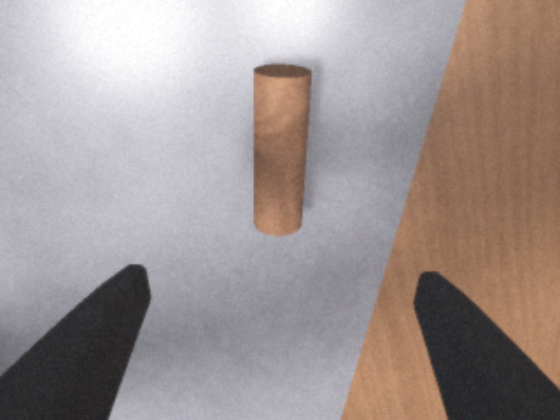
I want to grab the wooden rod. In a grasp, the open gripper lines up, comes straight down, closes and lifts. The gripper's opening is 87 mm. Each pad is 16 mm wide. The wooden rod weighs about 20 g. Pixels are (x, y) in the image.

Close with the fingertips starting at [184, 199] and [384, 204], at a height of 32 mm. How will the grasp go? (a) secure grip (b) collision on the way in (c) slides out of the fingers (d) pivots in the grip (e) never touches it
e
